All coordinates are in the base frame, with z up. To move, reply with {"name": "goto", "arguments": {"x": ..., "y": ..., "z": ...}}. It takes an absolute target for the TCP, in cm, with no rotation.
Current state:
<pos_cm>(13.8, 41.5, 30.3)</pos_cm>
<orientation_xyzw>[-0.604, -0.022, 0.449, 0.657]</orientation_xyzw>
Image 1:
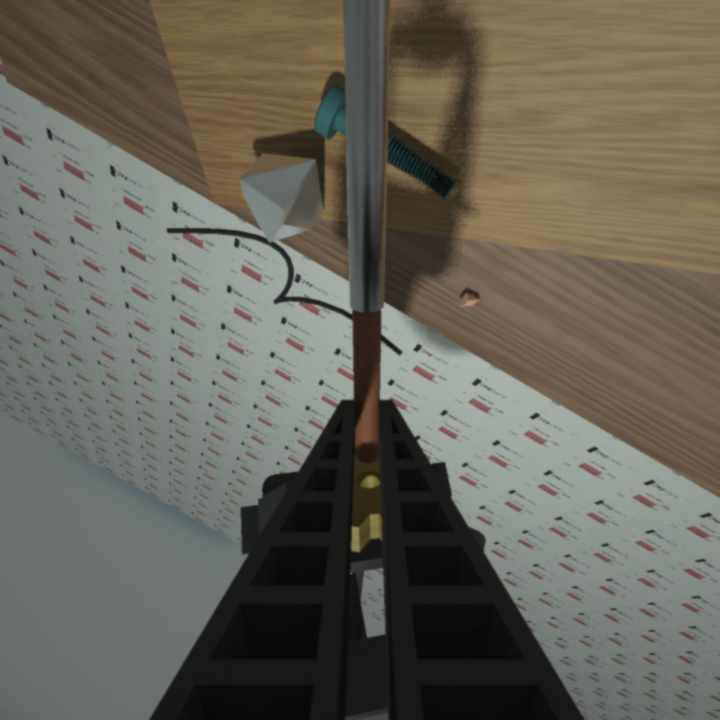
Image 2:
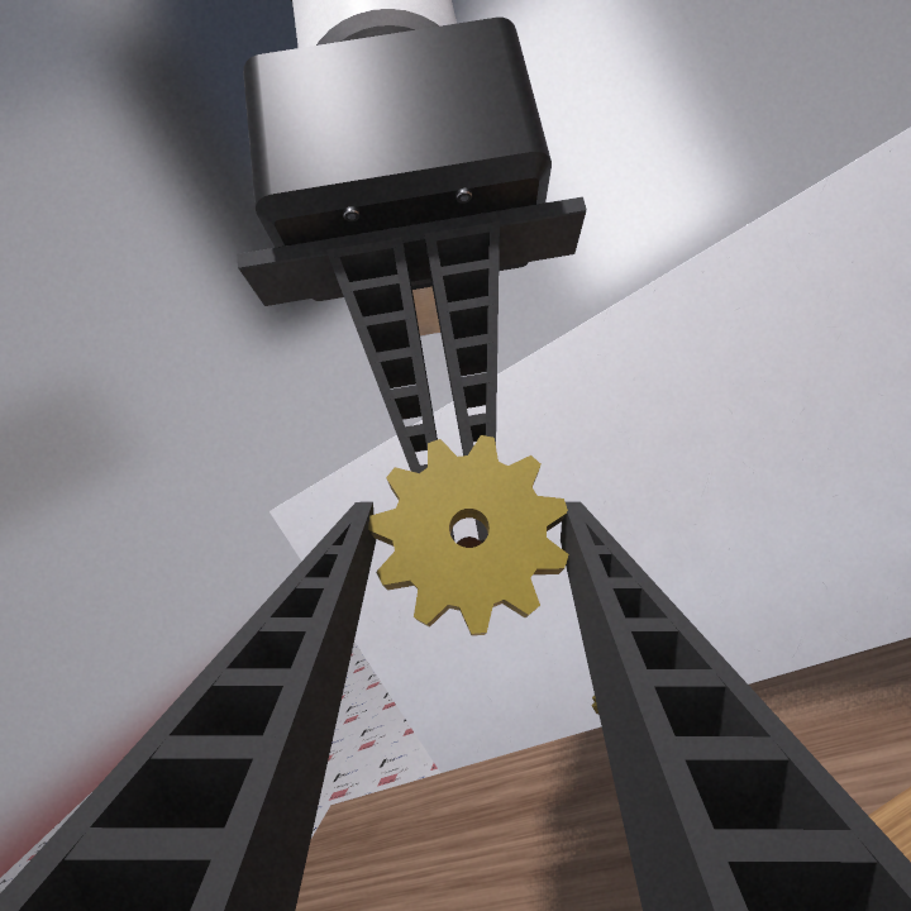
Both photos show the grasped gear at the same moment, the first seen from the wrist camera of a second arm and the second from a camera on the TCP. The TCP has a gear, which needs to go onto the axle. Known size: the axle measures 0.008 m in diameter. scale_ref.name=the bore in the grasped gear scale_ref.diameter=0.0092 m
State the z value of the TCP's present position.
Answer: 30.3 cm

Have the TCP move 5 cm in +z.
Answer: {"name": "goto", "arguments": {"x": 13.8, "y": 41.5, "z": 35.3}}
